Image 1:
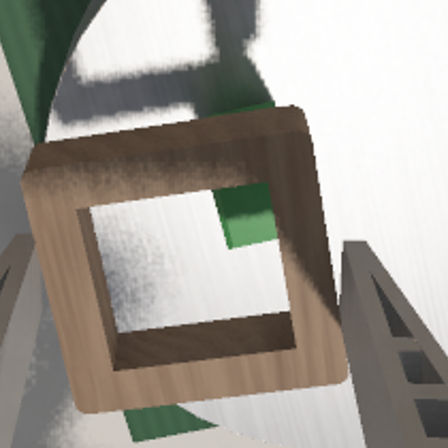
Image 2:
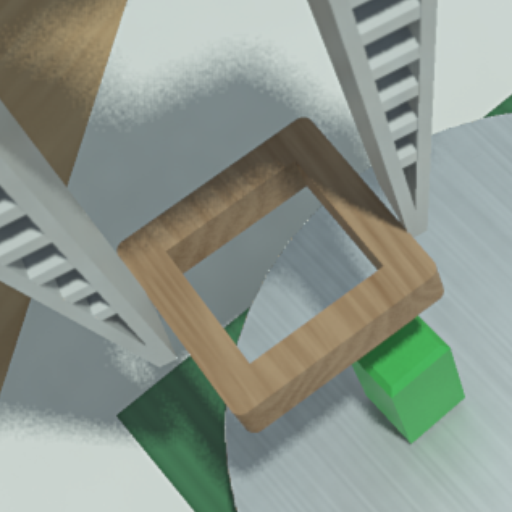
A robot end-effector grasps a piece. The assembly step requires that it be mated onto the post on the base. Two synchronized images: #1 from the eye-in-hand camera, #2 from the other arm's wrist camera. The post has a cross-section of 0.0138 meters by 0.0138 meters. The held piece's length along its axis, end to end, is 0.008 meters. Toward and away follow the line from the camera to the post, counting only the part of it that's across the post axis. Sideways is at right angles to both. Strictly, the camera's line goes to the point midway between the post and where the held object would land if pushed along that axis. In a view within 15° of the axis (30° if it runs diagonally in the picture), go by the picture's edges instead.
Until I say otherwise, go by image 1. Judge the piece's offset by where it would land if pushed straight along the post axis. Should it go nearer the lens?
No

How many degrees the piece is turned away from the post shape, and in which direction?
4° clockwise

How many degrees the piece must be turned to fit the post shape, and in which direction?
4° counterclockwise

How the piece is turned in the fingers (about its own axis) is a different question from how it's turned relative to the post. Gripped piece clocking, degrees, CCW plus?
+10°

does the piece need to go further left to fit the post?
no

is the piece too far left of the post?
yes

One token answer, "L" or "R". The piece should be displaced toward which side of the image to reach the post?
R
